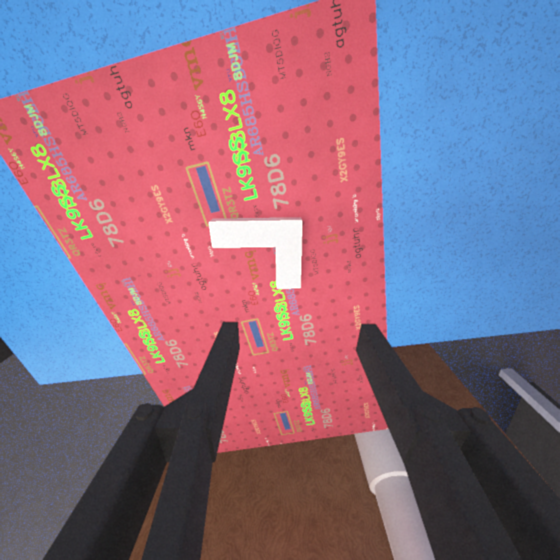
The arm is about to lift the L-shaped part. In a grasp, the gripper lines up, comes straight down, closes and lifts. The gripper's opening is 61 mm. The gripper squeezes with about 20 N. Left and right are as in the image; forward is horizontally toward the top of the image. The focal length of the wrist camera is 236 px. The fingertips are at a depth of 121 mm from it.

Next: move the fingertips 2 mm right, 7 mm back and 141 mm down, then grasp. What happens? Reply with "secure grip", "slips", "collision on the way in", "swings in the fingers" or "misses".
secure grip

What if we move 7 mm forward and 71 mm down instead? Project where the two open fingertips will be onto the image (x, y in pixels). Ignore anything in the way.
(252, 268) and (331, 270)

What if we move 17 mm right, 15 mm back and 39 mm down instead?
(274, 317) and (362, 318)

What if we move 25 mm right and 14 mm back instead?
(288, 356) and (401, 357)

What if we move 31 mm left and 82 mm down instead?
(216, 271) and (290, 273)
